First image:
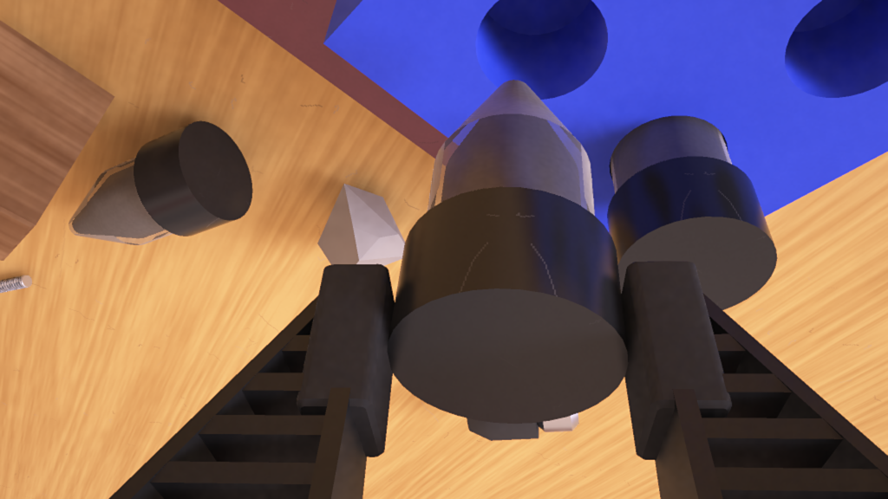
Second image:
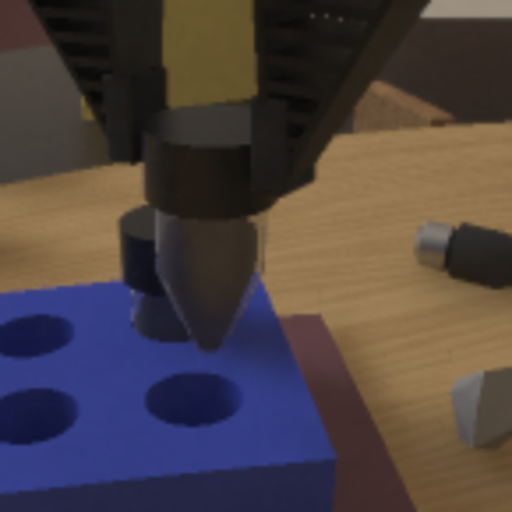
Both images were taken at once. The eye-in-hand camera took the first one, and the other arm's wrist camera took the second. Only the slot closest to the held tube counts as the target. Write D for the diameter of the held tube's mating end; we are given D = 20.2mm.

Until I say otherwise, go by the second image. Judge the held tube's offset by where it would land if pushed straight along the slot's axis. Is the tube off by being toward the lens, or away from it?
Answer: Toward the lens, 3 mm.

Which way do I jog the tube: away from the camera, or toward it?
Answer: away

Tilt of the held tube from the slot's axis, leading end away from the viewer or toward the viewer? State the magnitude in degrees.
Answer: away, 1°

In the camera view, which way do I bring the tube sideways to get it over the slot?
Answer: To the left

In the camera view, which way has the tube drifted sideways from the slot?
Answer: To the right

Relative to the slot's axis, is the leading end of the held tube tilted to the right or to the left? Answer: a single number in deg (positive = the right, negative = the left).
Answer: -1

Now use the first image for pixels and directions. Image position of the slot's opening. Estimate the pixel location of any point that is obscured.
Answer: (541,45)

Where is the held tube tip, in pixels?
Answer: (513,94)

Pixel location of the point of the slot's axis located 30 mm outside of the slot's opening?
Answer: (550,171)

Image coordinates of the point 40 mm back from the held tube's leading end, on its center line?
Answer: (507,313)

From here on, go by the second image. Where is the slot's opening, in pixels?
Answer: (194,398)

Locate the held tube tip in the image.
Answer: (209,348)

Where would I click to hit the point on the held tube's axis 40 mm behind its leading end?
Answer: (212,158)

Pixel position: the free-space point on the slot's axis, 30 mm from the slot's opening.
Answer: (190,267)

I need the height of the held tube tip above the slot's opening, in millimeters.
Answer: 14 mm

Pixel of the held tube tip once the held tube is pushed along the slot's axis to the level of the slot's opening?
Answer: (210,405)

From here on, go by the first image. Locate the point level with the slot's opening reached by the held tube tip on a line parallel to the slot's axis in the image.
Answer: (512,43)

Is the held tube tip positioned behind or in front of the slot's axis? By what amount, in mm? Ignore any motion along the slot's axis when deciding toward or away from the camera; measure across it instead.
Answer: in front, 1 mm

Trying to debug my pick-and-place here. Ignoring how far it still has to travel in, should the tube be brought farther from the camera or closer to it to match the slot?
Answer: Farther
